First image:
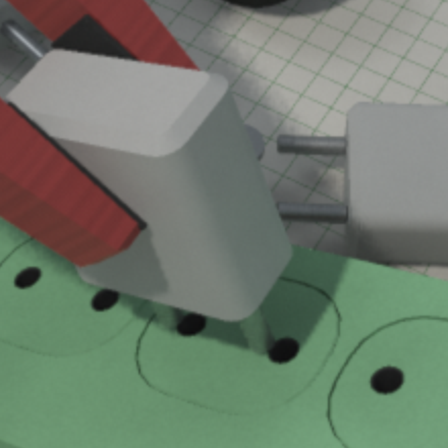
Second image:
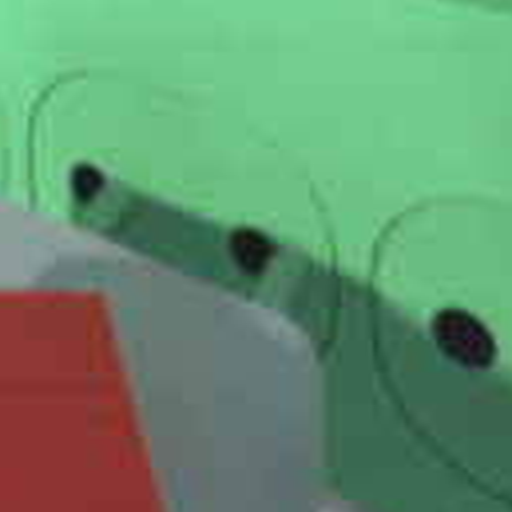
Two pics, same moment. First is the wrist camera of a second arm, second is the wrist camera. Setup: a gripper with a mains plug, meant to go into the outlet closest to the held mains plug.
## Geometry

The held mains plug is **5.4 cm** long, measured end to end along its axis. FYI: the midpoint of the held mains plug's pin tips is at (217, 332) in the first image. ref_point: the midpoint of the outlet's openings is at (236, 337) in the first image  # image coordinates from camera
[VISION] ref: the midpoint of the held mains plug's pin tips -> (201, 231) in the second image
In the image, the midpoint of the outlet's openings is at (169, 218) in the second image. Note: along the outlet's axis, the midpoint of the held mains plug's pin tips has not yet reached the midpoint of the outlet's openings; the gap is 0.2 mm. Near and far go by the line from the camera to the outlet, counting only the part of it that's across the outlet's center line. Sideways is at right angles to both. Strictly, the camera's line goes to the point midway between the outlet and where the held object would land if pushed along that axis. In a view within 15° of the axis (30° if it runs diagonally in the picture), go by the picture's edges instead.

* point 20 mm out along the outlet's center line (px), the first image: (200, 257)
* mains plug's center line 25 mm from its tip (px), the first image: (169, 230)
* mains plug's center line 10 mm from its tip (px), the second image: (164, 289)
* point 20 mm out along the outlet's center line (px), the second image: (82, 335)
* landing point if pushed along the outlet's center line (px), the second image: (202, 230)
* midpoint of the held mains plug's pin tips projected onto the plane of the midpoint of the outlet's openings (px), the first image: (217, 332)
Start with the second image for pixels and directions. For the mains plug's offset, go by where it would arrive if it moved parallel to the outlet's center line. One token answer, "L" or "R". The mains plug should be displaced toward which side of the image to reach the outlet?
L
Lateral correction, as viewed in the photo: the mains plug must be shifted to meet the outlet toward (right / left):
Left
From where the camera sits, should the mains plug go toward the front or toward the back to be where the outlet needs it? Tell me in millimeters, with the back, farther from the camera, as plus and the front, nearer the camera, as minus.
+2.1 mm
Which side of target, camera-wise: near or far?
Near.
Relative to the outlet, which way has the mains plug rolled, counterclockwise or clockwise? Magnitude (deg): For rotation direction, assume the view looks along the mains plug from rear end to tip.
0.0°
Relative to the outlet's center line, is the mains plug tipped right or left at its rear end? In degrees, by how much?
right, 0.6°
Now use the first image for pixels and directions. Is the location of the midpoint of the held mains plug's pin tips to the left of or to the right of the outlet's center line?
left
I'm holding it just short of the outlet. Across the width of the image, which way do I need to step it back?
To the right.
